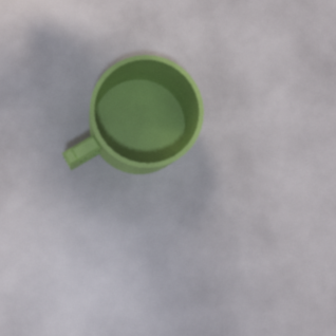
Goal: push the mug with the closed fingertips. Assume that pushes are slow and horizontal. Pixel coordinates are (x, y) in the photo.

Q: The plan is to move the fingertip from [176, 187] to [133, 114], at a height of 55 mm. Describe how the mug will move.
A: It slides along with almost no turn.
